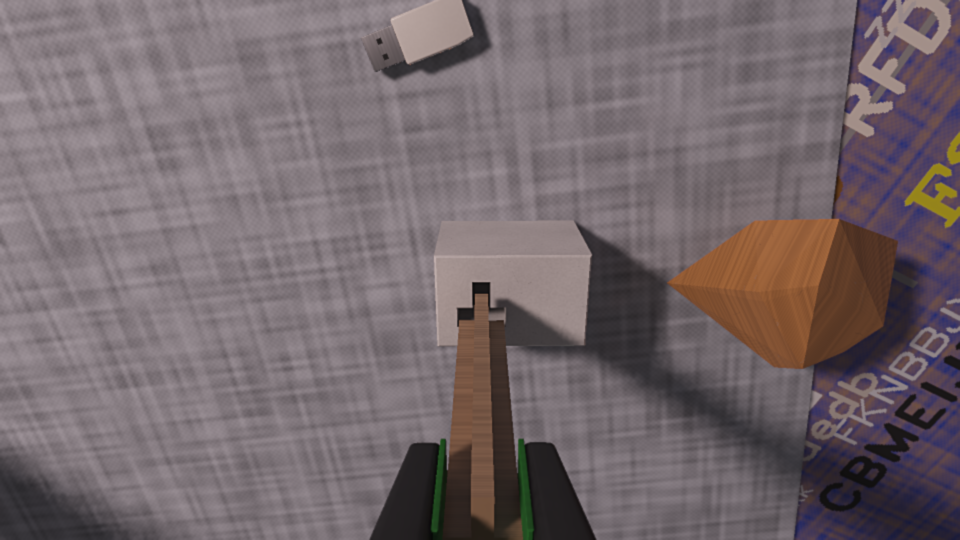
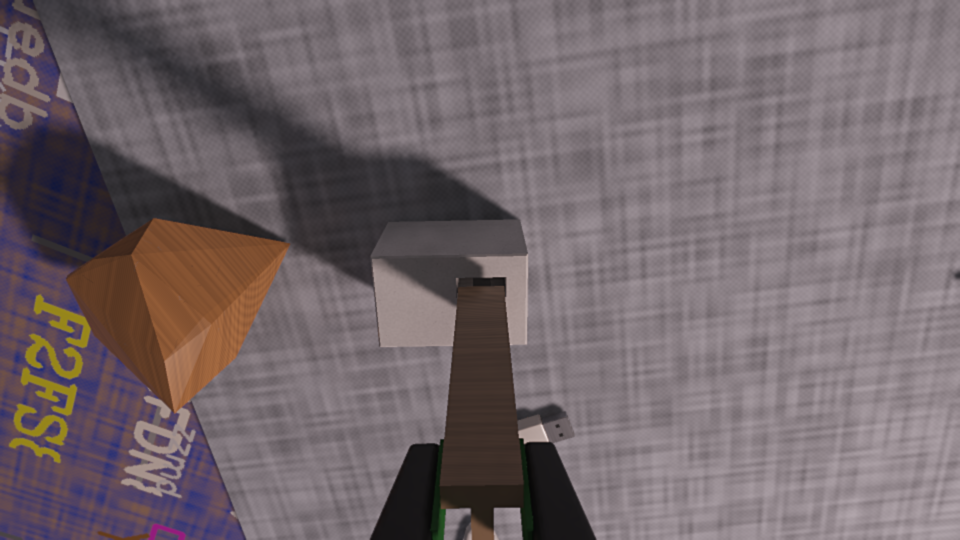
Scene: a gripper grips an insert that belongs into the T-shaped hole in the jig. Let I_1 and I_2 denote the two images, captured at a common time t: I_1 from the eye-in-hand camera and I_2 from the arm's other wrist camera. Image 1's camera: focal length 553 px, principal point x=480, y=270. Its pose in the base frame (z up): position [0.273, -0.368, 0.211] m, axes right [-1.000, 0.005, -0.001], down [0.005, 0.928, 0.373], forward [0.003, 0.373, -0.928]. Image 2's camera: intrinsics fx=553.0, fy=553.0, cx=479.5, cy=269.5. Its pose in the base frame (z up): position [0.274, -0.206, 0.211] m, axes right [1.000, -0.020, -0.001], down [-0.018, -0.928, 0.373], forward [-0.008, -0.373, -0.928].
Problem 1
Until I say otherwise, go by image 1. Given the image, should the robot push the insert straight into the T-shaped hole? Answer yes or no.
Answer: Yes. It's lined up and straight, so guide it straight in.
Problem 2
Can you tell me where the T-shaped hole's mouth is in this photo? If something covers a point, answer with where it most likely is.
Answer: x=481, y=304
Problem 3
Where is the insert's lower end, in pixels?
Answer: x=481, y=314
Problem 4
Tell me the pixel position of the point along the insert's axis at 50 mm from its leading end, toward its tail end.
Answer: x=482, y=404
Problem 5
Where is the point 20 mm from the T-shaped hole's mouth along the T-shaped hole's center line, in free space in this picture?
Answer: x=481, y=332
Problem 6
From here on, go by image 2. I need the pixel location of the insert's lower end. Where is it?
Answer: x=481, y=307
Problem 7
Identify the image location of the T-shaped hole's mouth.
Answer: x=481, y=300
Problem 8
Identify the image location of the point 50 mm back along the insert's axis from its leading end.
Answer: x=482, y=395
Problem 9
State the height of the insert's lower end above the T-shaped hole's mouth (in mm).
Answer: 6.4 mm
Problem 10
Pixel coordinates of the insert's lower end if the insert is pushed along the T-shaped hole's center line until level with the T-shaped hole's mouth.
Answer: x=481, y=298
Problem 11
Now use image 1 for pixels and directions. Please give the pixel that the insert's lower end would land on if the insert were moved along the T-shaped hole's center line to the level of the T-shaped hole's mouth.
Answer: x=481, y=306
